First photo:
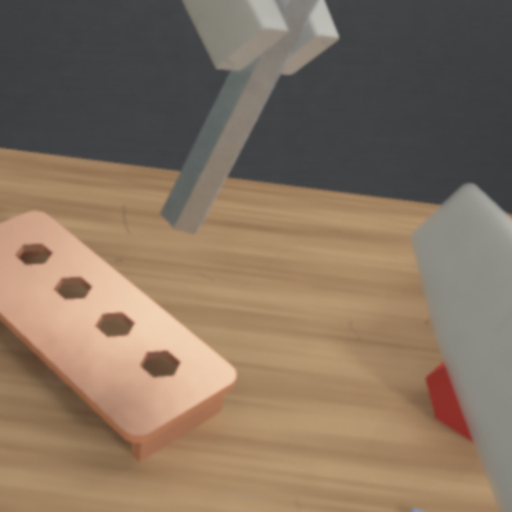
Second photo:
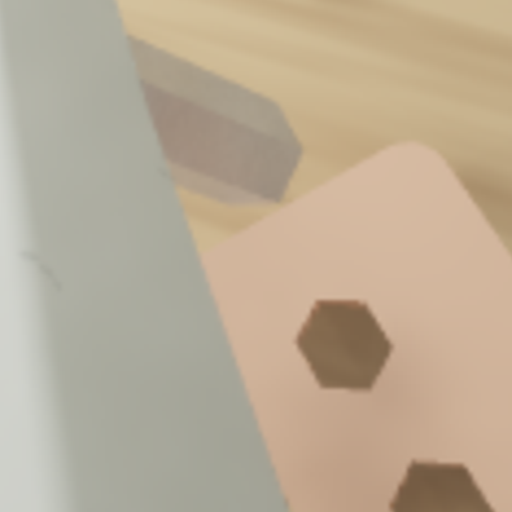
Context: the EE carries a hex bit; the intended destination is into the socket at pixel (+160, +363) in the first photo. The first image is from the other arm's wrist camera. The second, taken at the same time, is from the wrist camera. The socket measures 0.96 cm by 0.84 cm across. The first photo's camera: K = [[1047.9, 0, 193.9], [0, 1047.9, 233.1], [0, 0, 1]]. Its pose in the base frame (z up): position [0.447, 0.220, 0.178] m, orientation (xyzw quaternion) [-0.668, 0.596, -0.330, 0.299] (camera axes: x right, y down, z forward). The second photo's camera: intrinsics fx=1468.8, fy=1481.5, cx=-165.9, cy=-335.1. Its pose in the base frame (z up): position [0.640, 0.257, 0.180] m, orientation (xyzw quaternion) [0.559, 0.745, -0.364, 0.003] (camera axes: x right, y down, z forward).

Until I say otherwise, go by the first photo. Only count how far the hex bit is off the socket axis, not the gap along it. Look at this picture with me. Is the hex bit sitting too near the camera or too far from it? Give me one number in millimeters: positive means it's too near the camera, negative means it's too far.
+6 mm
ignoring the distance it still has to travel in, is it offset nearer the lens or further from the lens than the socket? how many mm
nearer the lens, 6 mm
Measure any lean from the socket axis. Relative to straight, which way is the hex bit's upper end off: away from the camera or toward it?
Its upper end is off away from the camera.
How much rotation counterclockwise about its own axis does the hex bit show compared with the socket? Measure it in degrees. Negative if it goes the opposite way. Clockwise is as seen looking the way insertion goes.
-2
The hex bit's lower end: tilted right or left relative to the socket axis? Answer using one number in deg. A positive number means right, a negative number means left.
-19
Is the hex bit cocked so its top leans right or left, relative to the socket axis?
Right
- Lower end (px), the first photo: (179, 222)
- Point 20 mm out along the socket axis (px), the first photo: (166, 296)
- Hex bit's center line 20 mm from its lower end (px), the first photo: (223, 136)
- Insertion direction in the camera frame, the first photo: [-0.08, 0.79, 0.60]
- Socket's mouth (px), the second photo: (343, 344)
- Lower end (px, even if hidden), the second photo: (256, 155)
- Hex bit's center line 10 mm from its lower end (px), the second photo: (186, 126)
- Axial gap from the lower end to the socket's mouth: 44 mm
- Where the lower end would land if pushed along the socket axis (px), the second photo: (341, 282)
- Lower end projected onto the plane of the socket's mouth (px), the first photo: (164, 382)
